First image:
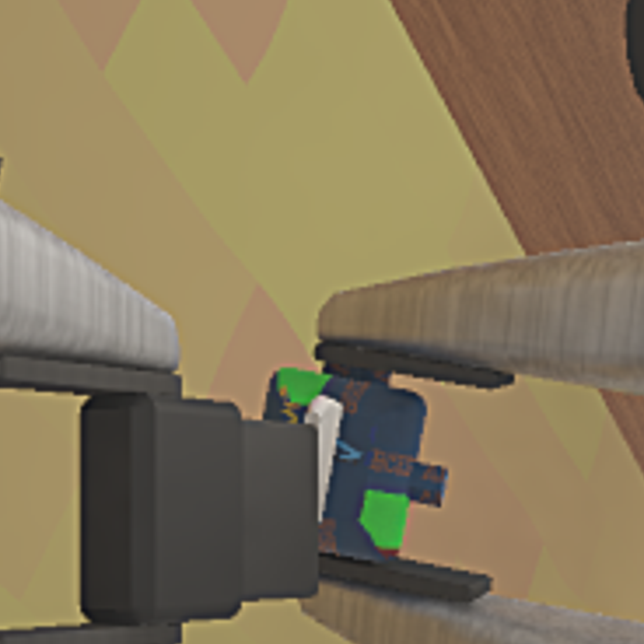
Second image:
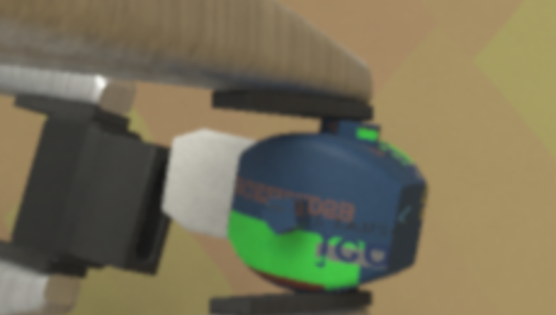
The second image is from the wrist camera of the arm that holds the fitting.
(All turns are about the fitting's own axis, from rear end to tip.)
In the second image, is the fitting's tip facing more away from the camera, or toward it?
away
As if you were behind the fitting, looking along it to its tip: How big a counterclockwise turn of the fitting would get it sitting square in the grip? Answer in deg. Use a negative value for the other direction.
-4
